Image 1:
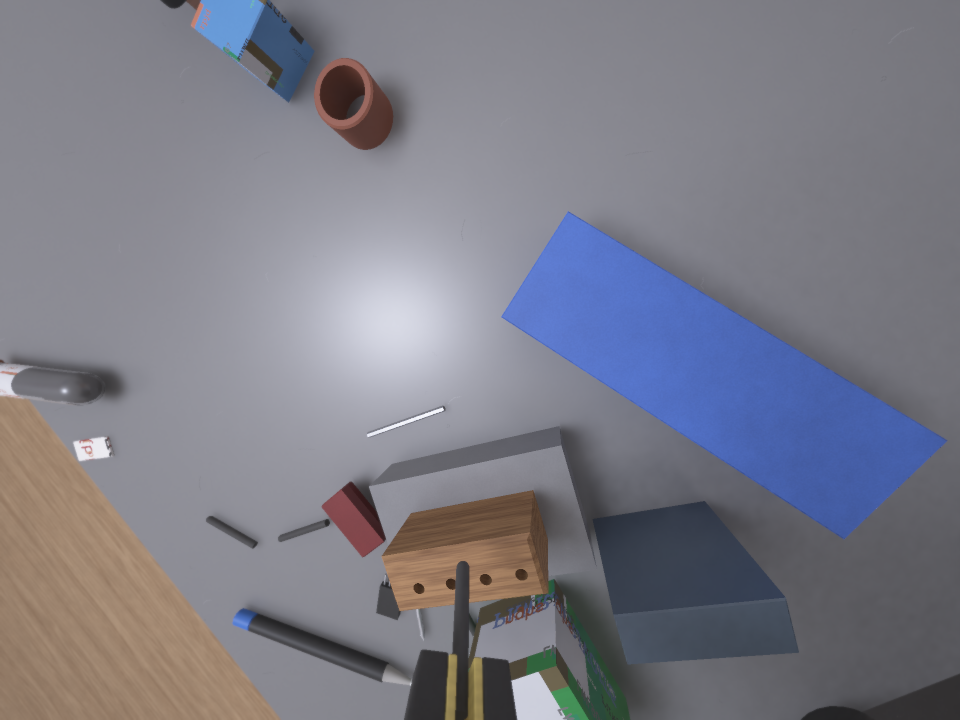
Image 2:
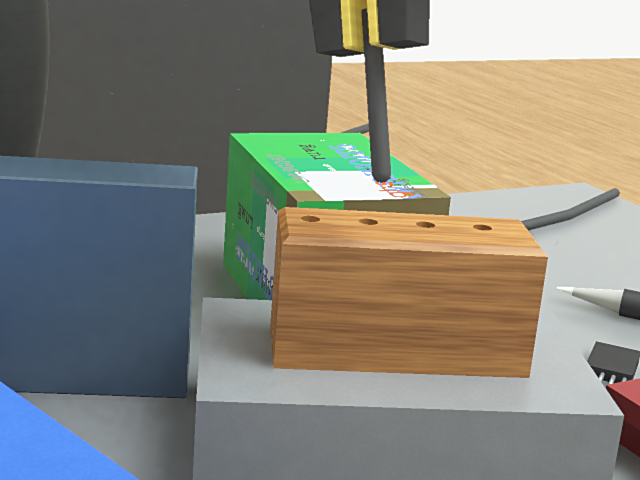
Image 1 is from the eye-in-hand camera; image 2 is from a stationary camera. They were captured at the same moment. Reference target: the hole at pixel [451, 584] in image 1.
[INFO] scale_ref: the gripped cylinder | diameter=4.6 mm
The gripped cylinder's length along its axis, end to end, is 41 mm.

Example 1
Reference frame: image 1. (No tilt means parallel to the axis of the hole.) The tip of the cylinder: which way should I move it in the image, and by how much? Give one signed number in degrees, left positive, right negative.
-16°
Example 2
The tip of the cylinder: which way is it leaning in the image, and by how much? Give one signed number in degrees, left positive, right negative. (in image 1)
16°
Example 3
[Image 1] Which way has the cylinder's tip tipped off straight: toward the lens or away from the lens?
Toward the lens, by 11°.
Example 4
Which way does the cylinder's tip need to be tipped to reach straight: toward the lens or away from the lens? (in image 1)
Away from the lens, by 11°.
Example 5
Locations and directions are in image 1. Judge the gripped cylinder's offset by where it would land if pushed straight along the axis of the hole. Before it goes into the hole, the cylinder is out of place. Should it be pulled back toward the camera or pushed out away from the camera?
Pushed out
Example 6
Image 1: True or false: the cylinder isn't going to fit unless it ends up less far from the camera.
False
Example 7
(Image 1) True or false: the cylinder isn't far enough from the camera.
True
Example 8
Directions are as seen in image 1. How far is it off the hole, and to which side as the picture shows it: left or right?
1 mm to the right
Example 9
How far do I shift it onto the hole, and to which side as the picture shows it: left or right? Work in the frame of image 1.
1 mm to the left
